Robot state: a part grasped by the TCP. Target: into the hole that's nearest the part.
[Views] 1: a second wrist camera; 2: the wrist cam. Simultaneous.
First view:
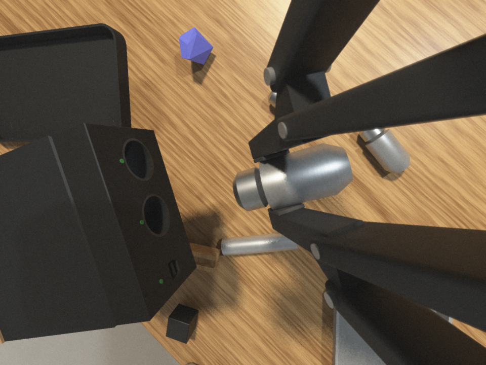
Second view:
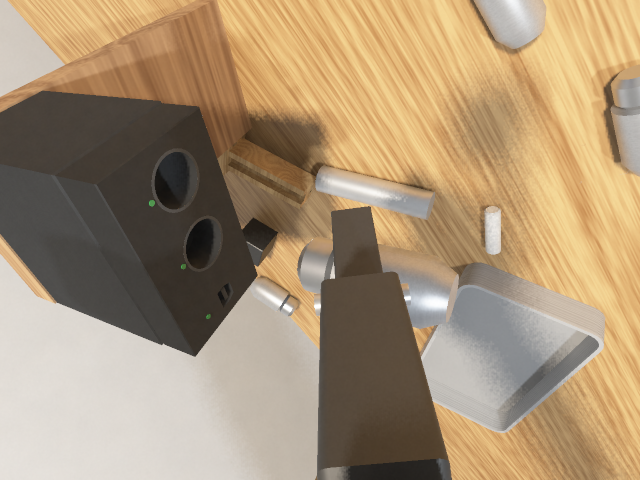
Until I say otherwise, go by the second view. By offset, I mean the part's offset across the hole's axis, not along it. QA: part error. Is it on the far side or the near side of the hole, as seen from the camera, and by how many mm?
Far side, 2.2 mm
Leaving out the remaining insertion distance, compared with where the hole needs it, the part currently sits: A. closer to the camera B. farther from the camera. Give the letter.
B
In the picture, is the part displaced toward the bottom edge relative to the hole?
No
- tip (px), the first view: [238, 192]
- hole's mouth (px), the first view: [157, 215]
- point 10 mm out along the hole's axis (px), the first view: [174, 210]
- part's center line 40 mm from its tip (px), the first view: [326, 169]
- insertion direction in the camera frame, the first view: [-0.93, 0.25, 0.26]
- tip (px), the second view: [307, 261]
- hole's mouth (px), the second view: [204, 243]
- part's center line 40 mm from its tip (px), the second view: [424, 291]
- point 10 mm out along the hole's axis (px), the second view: [225, 249]
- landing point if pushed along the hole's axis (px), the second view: [210, 237]
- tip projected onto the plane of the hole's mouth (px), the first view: [161, 213]
